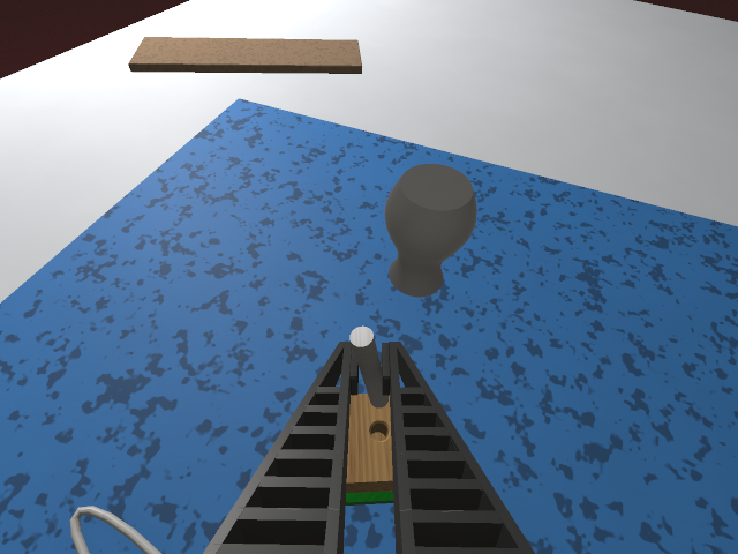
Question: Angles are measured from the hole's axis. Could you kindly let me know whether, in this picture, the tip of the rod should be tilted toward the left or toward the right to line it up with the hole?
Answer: The tip should be tilted toward the left.
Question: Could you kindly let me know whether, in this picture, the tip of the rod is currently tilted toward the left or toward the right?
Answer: The tip is tilted toward the right.
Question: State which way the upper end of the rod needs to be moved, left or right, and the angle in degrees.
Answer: Right, 11 degrees
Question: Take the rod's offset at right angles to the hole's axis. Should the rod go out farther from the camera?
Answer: No
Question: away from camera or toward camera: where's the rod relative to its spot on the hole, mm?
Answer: away from camera, 1.6 mm
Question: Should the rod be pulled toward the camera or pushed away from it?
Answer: pulled
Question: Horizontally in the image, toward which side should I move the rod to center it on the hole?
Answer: The right.
